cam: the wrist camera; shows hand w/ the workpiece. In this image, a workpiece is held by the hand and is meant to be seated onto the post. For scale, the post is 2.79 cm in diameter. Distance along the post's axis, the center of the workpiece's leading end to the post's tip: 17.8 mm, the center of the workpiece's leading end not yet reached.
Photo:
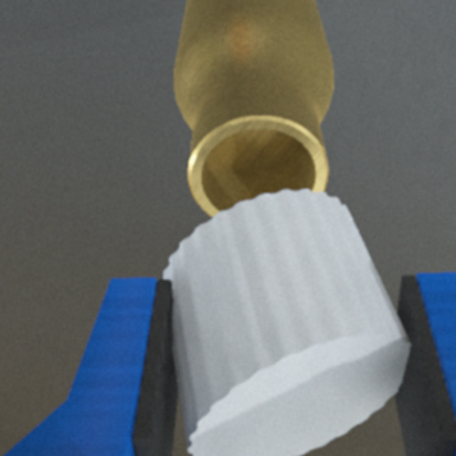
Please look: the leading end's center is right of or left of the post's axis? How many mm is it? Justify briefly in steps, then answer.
Leading end at (261, 256), post at (258, 177)
Gap along the axis ≈ 17.8 mm
Pushed straight on, it lands at (257, 178)
Its miss has a component of 1.3 px left
Scale that way ≈ 5.05 px/mm
Offset = 1.3 / 5.05 = 0.3 mm
Final answer: Left, 0.3 mm
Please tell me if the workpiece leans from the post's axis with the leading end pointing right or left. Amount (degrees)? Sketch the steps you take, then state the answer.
Leading end at (261, 256)
20 mm back along its center line: (303, 394)
If it were straight, that would be at (266, 384)
The difference has a component of 36.6 px right
At about 7.25 px/mm, that's 36.6 / 7.25 = 5.0 mm
Its tail end leans asin(5.0 / 20) = 14° that way, so its leading end points left
Final answer: Left, 14 deg
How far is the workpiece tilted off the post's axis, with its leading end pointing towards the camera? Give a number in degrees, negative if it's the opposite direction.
13
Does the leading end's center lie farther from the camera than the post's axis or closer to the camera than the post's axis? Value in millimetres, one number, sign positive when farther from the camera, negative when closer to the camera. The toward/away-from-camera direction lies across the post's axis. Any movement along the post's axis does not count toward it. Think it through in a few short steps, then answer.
Leading end at (261, 256), post at (258, 177)
Gap along the axis ≈ 17.8 mm
Pushed straight on, it lands at (257, 178)
Its miss has a component of 1.5 px farther from the camera
Scale that way ≈ 4.12 px/mm
Offset = 1.5 / 4.12 = 0.4 mm
Final answer: 0.4
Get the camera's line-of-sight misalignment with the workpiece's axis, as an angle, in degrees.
62 deg
